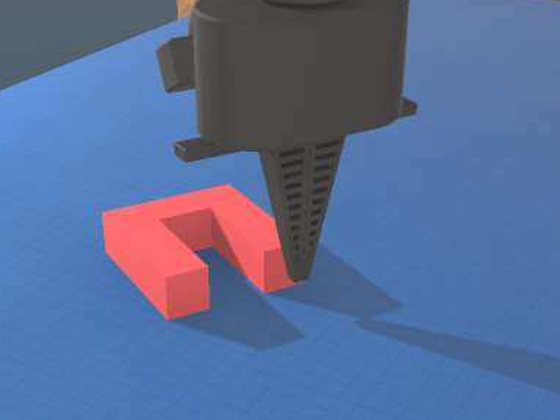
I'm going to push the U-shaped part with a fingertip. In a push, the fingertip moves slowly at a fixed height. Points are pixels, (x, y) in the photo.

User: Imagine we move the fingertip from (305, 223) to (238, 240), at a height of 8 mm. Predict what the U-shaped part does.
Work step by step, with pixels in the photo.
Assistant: In the photo, it goes mostly left.
The center of mass is at (196, 243). Projected to the push's height, it's at (197, 250).
The push's line passes through the center of mass.
Pushing left, through the center of mass, slides it with almost no turn.
Answer: It slides along with almost no turn.
